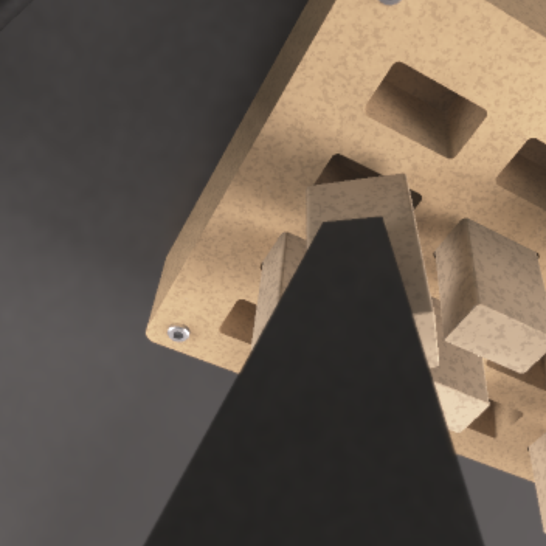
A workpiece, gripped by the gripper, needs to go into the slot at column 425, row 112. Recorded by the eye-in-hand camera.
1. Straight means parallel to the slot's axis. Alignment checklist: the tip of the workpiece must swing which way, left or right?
right
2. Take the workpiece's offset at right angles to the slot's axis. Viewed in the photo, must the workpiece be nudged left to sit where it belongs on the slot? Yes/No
No
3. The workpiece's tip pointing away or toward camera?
away
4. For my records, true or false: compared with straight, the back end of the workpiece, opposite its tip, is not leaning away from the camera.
True
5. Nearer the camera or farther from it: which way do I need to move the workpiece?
Nearer the camera.
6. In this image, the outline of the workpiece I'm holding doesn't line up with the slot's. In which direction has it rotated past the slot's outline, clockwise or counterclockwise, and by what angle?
Counterclockwise, 37.6°.
